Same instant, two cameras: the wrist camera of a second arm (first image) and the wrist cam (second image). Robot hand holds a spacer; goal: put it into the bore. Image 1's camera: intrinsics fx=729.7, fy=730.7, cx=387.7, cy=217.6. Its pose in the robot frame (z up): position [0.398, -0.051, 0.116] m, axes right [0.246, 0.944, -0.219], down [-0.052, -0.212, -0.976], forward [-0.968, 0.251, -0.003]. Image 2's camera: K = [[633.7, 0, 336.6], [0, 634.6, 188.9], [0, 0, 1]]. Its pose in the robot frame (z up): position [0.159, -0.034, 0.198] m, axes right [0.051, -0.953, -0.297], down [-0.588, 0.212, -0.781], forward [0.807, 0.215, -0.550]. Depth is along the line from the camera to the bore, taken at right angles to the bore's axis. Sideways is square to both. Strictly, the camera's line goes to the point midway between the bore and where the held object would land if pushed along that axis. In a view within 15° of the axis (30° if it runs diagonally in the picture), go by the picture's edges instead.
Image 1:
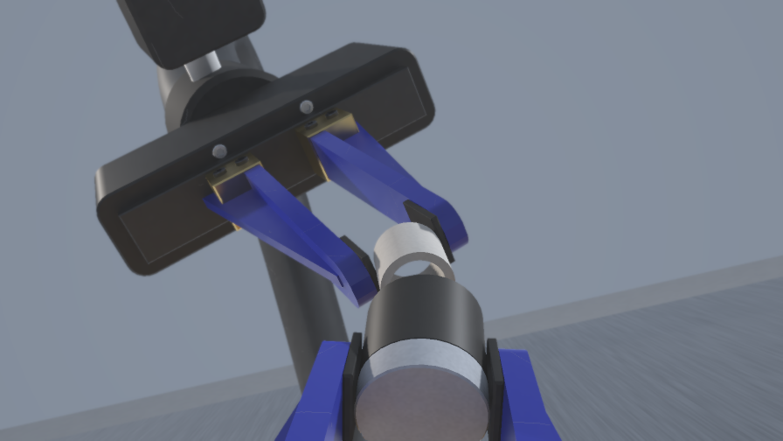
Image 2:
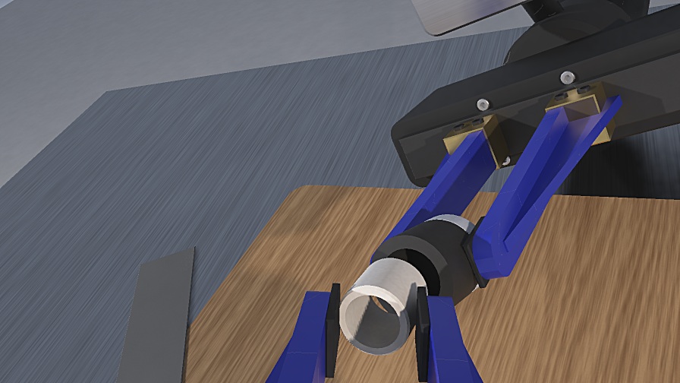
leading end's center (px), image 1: [418, 286]
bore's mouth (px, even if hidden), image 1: [424, 321]
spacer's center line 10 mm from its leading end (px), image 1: [411, 264]
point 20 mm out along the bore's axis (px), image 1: [426, 261]
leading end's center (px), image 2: [394, 290]
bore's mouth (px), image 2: [410, 280]
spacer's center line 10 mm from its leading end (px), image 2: [380, 310]
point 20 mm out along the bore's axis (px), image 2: [365, 308]
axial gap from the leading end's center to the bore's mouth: 10.2 mm
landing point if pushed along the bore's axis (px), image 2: [415, 277]
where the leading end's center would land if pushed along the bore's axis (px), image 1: [416, 318]
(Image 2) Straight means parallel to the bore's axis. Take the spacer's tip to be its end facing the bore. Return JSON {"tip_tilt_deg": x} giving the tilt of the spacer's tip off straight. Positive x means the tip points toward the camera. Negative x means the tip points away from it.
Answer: {"tip_tilt_deg": -7}
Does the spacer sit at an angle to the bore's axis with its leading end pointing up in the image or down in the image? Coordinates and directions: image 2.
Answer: up
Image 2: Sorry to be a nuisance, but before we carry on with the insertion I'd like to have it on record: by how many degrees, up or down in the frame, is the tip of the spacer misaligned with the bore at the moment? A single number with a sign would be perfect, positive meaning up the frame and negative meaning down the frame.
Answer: +11°
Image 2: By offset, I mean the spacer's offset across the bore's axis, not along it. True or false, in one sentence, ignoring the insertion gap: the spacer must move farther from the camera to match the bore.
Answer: True, it must move farther from the camera.
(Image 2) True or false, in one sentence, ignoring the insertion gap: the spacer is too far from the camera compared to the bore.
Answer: False, it is not too far from the camera.
